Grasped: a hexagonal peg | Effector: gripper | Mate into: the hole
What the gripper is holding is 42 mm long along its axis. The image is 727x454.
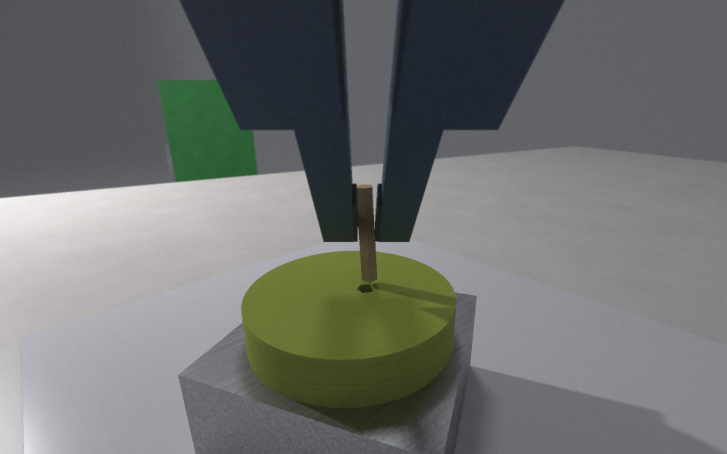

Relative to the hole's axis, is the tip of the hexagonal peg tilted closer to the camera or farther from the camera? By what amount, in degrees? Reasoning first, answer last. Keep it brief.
Tip at (369, 278)
30 mm back along its center line: (365, 214)
If it were straight, that would be at (368, 214)
The difference has a component of 0.1 px closer to the camera
At about 0.69 px/mm, that's 0.1 / 0.69 = 0.1 mm
Its rear end leans asin(0.1 / 30) = 0° that way
Answer: 0 deg

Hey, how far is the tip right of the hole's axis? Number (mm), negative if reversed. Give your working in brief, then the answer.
Tip at (369, 278), hole at (366, 288)
Gap along the axis ≈ 2.9 mm
Pushed straight in, it lands at (369, 283)
Its miss has a component of 3.7 px right
Scale that way ≈ 2.24 px/mm
Offset = 3.7 / 2.24 = 1.7 mm
Answer: +1.7

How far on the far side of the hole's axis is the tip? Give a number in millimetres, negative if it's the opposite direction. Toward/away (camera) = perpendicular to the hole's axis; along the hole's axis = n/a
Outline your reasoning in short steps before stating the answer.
Tip at (369, 278), hole at (366, 288)
Gap along the axis ≈ 2.9 mm
Pushed straight in, it lands at (369, 283)
Its miss has a component of 4.6 px farther from the camera
Scale that way ≈ 1.07 px/mm
Offset = 4.6 / 1.07 = 4.3 mm
Answer: +4.3
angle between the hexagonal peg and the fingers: 47 deg
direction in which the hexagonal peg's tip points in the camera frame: [0.06, 0.94, 0.33]
